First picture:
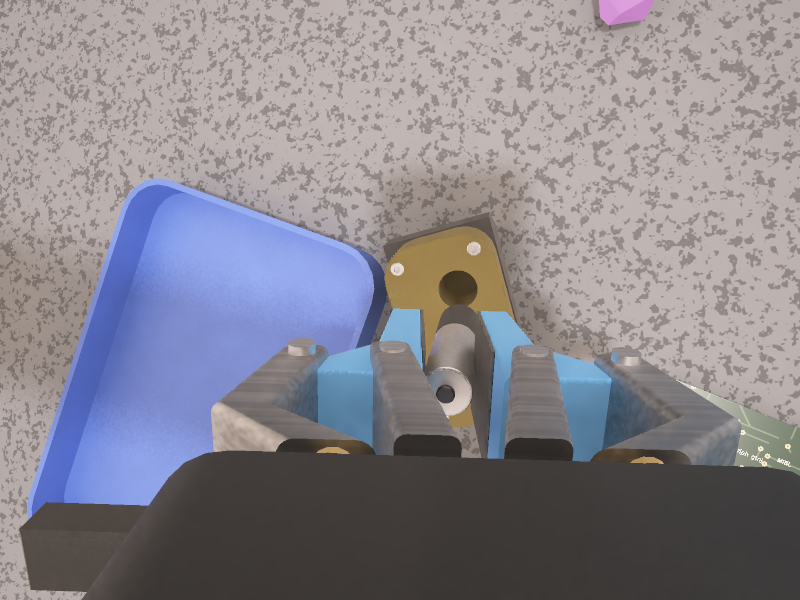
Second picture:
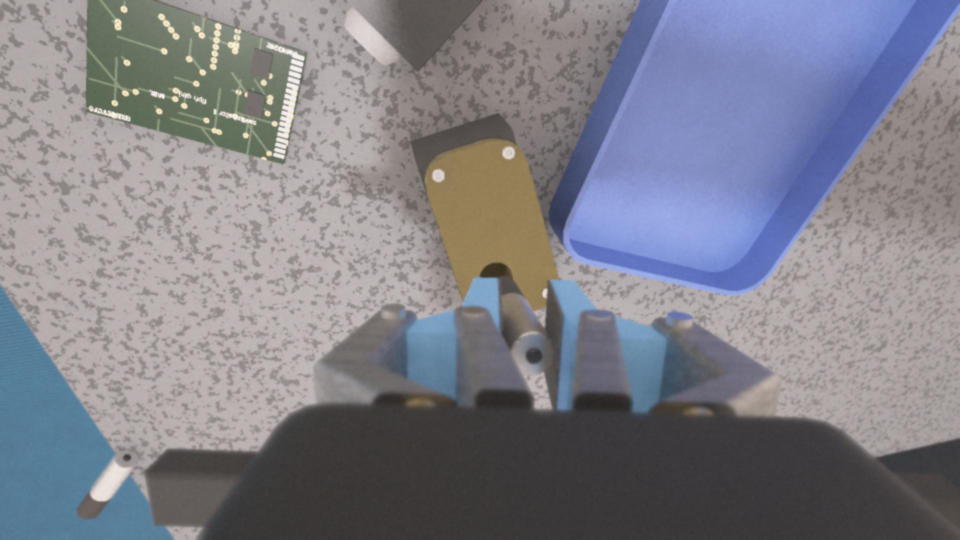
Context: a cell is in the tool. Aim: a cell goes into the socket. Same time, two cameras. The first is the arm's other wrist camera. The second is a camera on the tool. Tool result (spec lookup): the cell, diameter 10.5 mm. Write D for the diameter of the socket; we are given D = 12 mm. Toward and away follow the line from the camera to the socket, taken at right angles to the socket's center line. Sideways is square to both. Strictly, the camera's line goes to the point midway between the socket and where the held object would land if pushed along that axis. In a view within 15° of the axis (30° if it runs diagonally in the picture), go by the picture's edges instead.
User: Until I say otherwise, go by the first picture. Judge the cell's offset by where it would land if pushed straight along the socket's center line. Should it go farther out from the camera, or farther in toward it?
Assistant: Farther in toward the camera, 2.5 mm.
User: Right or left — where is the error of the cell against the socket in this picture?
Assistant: Right
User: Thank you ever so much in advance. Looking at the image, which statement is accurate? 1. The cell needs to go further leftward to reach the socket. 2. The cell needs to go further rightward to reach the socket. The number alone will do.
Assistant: 1
